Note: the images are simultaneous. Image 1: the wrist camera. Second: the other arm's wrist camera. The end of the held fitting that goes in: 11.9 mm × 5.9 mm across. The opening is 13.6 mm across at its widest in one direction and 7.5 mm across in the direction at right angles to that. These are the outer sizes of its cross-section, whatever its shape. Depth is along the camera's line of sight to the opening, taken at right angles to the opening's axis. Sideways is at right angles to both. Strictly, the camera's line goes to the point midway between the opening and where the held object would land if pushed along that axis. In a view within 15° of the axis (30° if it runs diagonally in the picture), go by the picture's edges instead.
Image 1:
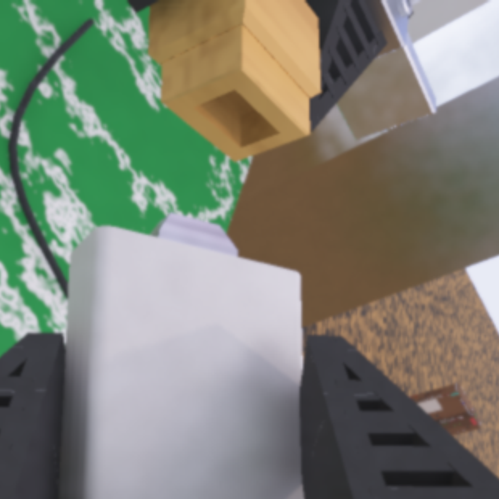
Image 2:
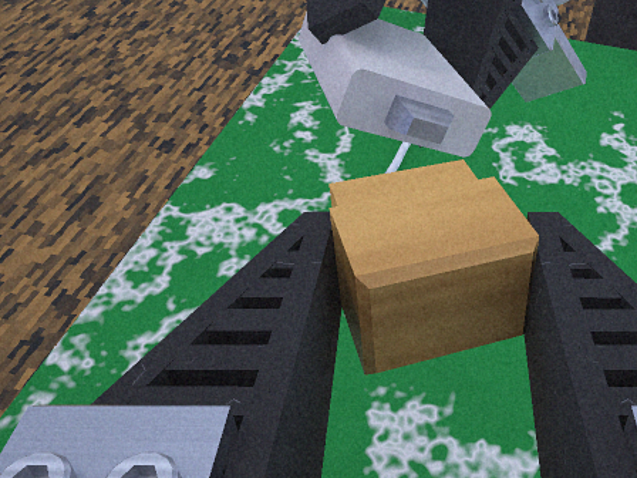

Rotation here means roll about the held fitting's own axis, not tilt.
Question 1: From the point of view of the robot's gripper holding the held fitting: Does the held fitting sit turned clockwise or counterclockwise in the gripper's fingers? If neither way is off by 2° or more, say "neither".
Clockwise

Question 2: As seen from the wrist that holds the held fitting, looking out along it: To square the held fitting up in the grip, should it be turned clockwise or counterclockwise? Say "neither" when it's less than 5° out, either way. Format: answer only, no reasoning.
Counterclockwise

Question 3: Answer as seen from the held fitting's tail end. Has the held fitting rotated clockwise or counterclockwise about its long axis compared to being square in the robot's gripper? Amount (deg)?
Clockwise, 28°
